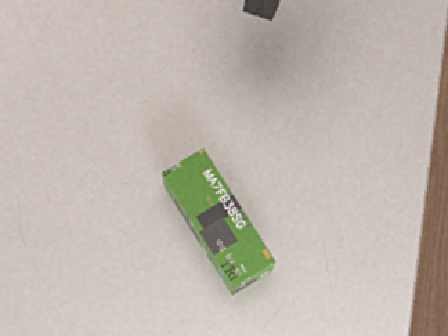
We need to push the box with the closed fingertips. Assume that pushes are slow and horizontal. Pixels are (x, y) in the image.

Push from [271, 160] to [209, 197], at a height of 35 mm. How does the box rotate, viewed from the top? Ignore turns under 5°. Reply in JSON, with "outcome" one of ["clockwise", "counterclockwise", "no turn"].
{"outcome": "counterclockwise"}
